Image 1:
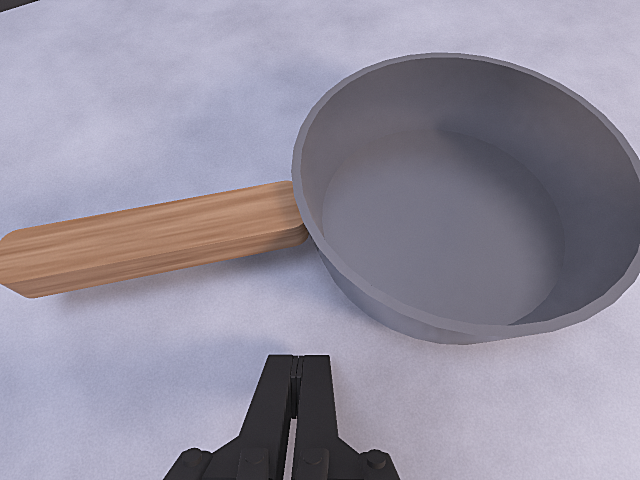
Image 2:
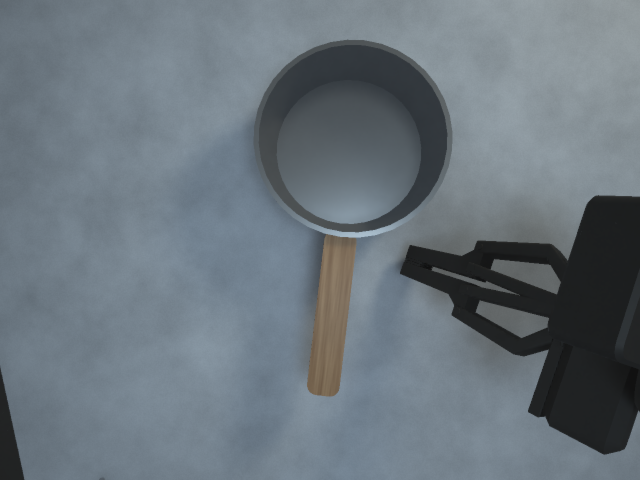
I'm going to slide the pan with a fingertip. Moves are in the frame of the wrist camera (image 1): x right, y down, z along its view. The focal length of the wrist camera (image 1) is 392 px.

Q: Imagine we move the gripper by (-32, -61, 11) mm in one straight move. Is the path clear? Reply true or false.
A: false
